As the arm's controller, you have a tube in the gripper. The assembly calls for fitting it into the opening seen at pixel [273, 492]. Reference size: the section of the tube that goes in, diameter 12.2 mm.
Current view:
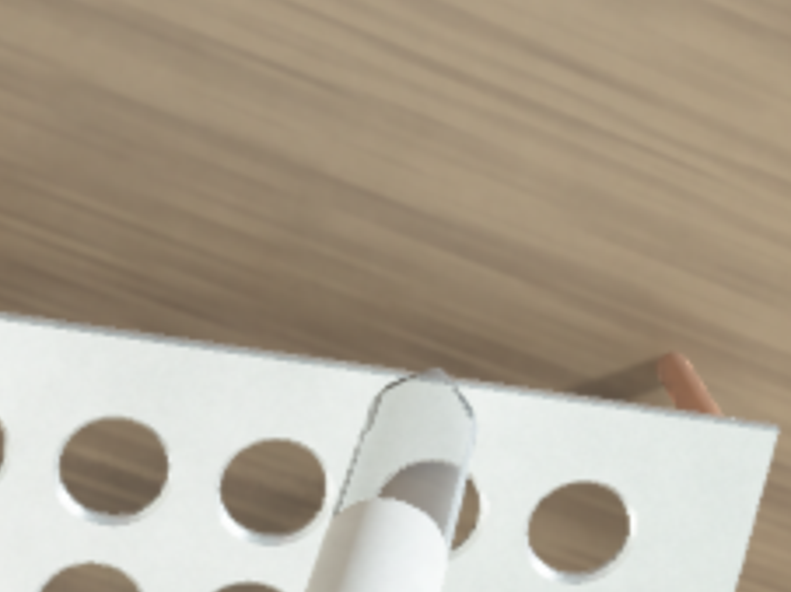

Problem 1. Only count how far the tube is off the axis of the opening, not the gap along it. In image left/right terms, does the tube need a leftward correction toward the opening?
Yes
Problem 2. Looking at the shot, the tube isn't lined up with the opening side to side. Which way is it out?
Right
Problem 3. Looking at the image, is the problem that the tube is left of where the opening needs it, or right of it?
It's right of it.
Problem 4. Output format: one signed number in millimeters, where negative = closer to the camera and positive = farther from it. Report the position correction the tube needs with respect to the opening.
21
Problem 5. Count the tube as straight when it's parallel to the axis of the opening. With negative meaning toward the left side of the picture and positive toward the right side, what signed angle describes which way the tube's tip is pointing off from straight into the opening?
+15°
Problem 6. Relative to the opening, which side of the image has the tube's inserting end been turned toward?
Right
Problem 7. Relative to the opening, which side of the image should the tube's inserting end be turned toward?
Left
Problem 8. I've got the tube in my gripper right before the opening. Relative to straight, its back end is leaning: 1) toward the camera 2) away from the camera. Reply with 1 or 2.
2
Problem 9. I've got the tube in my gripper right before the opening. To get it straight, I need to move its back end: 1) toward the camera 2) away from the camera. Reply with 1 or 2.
1
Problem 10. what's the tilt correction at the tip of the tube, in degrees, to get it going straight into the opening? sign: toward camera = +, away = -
-3°
